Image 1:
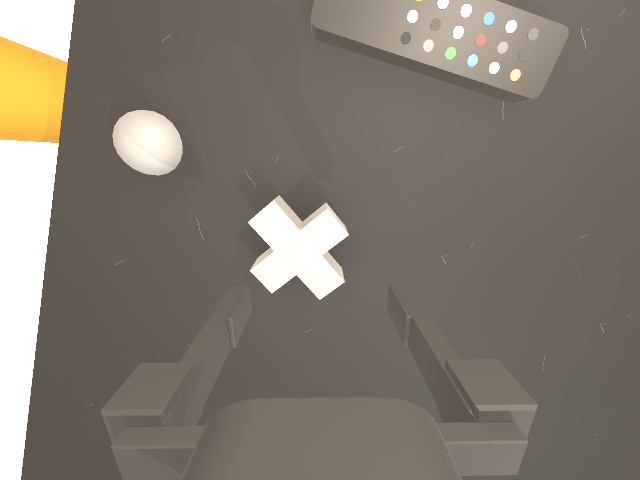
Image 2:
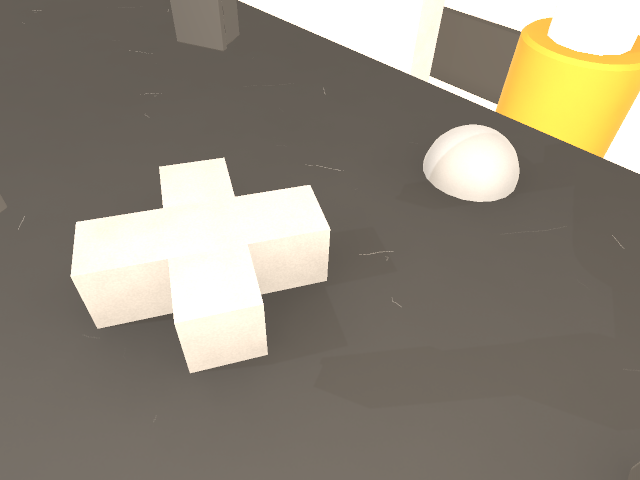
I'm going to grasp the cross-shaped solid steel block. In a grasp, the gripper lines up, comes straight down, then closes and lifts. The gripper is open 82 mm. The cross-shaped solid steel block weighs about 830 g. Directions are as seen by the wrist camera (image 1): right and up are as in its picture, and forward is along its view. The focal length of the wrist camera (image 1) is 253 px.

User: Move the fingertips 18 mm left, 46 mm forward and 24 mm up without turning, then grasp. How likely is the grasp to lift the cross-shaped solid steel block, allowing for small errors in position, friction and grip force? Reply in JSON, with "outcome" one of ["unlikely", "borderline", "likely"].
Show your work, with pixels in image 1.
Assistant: Open fingertips: [243, 254] and [348, 253]
Their height above the table: 31 mm
Way in: clear.
Between the pads: nothing. They close 2 mm short of it.
Answer: {"outcome": "unlikely"}
